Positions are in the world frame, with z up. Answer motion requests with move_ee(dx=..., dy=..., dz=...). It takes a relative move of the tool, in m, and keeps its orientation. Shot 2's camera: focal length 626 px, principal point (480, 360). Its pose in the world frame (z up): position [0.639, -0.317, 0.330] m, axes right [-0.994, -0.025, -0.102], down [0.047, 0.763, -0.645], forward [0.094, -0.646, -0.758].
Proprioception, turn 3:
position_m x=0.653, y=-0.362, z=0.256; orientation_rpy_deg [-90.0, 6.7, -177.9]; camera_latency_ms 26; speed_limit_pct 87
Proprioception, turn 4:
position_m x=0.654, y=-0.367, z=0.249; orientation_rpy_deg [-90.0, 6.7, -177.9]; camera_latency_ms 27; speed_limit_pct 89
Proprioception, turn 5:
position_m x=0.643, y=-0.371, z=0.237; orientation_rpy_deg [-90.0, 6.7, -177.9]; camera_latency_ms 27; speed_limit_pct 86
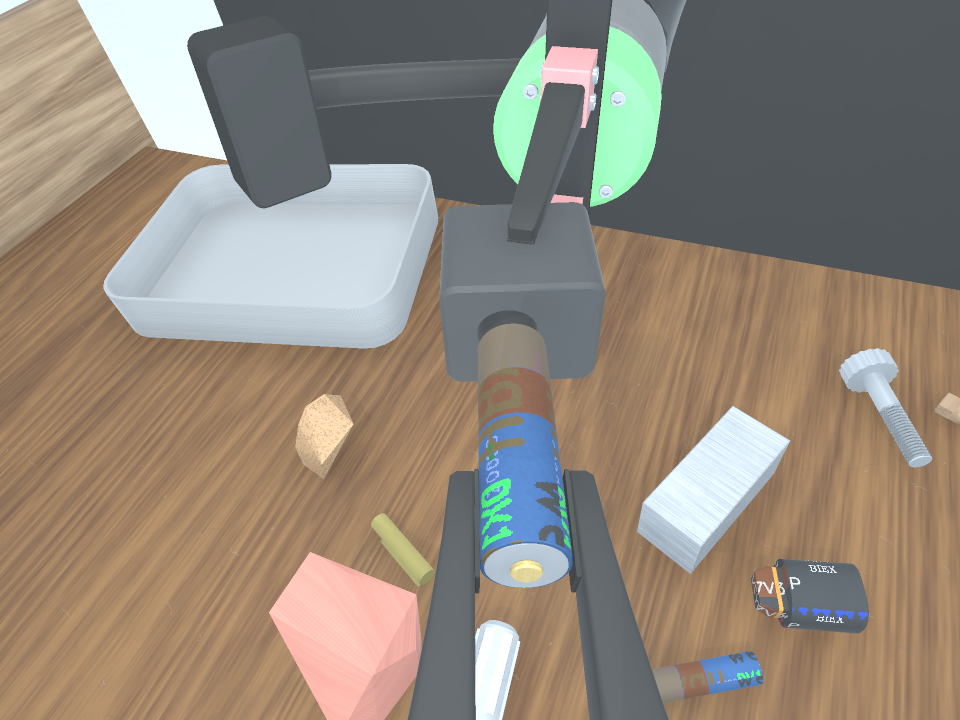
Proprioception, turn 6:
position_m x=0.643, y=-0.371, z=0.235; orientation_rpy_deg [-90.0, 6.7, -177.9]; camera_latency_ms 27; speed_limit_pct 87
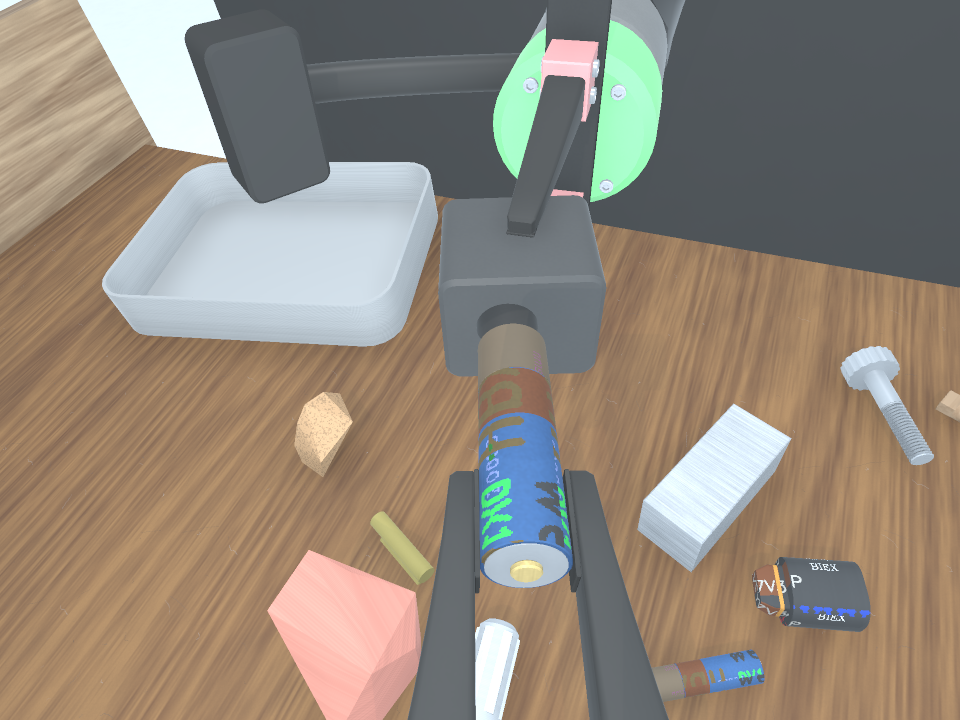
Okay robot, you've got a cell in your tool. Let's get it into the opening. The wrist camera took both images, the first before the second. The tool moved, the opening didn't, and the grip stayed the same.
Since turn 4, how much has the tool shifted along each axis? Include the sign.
x=-0.011, y=-0.004, z=-0.014
